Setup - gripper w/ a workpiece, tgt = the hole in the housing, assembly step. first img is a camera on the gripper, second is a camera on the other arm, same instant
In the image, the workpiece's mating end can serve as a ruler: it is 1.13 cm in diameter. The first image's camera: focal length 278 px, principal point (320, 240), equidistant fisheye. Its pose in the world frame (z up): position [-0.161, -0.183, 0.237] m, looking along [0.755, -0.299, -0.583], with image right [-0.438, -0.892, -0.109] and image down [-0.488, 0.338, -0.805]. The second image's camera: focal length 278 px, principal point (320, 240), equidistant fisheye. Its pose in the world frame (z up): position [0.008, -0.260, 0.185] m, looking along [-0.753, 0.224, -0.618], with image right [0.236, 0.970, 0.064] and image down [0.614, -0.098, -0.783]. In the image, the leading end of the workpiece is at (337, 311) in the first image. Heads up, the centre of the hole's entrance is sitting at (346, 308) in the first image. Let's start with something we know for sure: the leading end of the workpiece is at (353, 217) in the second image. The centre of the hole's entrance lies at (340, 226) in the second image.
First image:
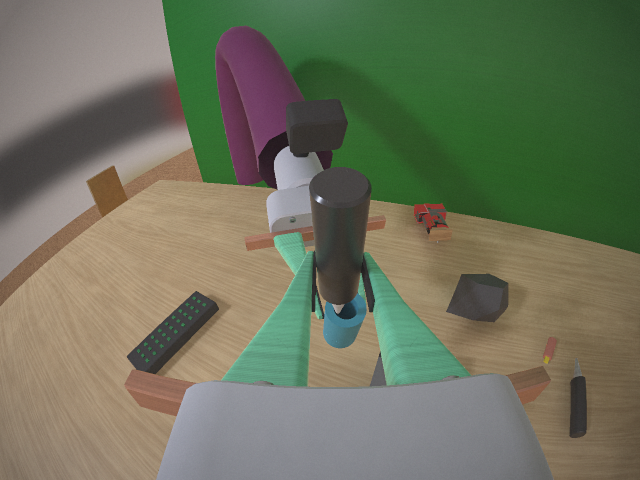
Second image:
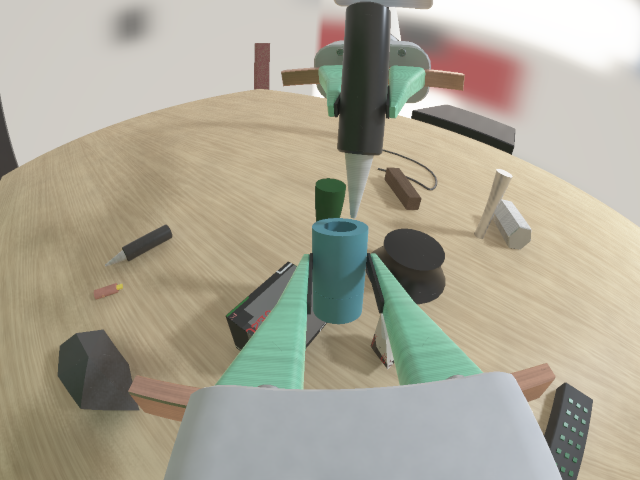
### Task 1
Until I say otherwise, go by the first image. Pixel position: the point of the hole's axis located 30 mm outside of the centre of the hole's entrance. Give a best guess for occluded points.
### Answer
(352, 280)
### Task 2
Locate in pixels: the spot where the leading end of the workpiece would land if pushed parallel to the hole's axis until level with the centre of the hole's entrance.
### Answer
(337, 313)
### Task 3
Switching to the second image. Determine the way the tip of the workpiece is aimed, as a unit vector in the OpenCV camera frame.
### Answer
[-0.06, 0.92, 0.38]
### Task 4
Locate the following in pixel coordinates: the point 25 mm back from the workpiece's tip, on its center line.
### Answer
(359, 155)
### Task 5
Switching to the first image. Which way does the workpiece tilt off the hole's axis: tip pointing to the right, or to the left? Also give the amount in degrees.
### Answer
3° right
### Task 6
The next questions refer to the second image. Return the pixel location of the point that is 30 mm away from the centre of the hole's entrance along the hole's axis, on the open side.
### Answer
(341, 149)
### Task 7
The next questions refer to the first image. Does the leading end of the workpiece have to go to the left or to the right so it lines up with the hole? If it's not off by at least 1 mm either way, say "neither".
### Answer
right
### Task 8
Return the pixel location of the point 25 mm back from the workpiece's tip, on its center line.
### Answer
(338, 288)
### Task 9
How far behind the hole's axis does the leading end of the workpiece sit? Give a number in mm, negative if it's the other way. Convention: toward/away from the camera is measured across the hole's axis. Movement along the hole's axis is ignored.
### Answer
-4.3
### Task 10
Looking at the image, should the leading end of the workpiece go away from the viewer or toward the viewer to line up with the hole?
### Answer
away
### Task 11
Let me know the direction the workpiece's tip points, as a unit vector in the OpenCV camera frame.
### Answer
[0.04, 0.62, 0.78]
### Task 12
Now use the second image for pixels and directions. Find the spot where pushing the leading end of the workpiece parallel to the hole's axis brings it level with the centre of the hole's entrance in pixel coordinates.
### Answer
(352, 224)
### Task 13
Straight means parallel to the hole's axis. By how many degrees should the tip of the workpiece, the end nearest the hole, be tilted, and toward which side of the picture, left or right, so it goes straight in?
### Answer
4° to the right
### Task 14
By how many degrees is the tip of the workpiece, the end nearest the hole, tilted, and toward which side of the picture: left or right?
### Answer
4° to the left
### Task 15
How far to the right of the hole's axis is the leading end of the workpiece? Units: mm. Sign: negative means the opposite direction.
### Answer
5.0
